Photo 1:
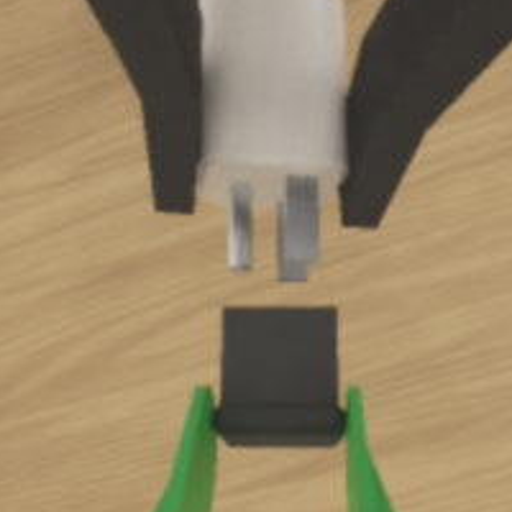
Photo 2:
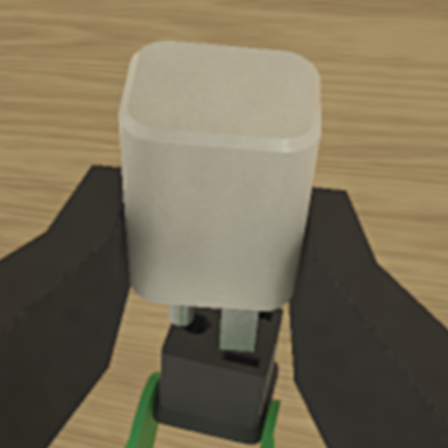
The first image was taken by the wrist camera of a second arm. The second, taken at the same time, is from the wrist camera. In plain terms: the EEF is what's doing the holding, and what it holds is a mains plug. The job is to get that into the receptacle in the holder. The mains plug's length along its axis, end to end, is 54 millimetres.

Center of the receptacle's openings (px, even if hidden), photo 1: (281, 320)
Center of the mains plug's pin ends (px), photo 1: (271, 272)
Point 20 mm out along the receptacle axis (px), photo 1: (282, 226)
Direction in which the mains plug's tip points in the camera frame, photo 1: [0.02, 0.99, -0.15]
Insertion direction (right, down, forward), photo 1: [0.00, 0.98, -0.21]
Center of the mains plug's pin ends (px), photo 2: (211, 319)
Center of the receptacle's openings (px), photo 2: (224, 329)
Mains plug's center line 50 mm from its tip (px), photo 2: (222, 111)
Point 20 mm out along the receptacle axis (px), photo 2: (232, 260)
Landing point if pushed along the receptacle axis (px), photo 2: (209, 346)
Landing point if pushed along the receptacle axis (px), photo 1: (270, 313)
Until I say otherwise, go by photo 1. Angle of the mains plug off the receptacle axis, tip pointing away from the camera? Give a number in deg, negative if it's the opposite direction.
3.5
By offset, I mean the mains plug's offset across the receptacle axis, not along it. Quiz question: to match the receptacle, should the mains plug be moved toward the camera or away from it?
Away from it
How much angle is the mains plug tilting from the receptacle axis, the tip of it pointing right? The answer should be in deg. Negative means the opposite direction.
1.2
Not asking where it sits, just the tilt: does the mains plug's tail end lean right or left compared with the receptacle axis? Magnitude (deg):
Left, 1.2°
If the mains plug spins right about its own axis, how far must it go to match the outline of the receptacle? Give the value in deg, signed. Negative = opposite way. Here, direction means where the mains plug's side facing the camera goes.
-10.7
